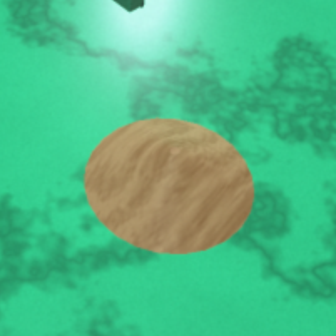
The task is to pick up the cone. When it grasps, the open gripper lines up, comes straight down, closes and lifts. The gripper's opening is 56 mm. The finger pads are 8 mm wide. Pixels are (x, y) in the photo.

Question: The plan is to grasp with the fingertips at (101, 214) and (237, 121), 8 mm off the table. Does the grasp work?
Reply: No
